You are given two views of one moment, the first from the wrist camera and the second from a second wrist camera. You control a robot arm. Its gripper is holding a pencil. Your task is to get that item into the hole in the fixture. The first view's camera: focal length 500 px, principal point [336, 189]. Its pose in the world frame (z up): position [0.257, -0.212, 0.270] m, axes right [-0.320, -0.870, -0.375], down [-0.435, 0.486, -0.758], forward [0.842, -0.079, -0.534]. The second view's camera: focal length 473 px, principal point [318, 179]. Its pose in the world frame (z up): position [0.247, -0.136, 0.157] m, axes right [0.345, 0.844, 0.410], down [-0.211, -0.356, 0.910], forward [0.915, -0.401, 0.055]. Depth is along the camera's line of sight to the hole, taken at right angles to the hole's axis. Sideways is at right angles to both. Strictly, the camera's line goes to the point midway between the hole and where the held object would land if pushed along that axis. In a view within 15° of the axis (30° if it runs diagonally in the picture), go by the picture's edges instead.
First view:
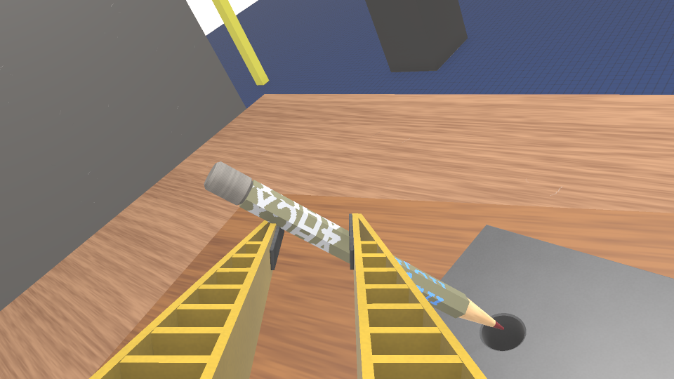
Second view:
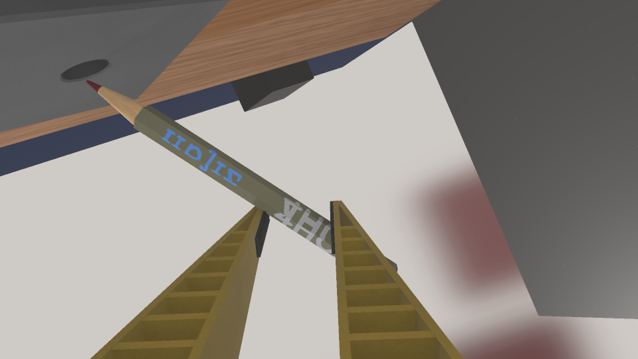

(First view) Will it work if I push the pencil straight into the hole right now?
Not yet. Tilt the pencil's tail end 33° right, pivoting on its leading end. Then slide it straight in.
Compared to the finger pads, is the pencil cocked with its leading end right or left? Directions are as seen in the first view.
right
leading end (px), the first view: [503, 328]
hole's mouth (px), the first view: [502, 331]
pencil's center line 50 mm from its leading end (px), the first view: [402, 275]
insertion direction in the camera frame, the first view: [0.37, 0.76, 0.53]
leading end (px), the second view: [87, 81]
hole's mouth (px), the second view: [86, 71]
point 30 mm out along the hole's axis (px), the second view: [123, 149]
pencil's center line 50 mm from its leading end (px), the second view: [209, 159]
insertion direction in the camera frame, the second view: [-0.41, -0.91, -0.06]
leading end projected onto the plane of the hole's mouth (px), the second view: [82, 71]
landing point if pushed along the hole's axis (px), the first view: [505, 334]
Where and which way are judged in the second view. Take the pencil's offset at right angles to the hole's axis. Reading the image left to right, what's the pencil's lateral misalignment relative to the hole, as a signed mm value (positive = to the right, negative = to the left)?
-1 mm
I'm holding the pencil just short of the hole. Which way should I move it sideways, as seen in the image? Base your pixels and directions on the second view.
Right.
